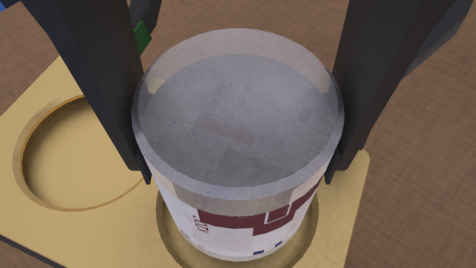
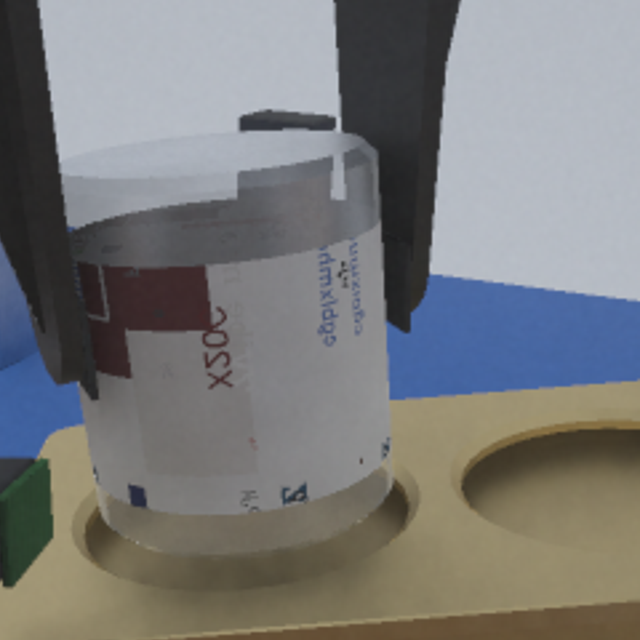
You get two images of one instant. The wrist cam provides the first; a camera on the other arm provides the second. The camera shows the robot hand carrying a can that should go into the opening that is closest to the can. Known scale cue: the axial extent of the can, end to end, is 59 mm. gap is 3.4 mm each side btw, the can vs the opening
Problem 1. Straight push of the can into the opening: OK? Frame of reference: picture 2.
Yes. It's lined up and straight, so push it straight in.
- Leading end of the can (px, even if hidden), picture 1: [238, 192]
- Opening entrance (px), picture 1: [237, 200]
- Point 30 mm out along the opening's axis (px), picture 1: [237, 164]
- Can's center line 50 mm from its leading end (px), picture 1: [237, 117]
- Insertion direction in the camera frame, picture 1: [0.00, 0.54, 0.84]
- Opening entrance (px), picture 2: [246, 501]
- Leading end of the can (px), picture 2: [248, 494]
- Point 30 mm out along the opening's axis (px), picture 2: [228, 343]
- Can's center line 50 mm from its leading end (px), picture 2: [216, 211]
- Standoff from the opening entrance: 2.5 mm
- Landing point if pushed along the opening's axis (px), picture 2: [249, 506]
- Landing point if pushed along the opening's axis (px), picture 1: [238, 195]

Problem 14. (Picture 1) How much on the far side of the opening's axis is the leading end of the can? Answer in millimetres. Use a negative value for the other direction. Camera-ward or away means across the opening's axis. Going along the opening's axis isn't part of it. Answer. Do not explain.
2.2
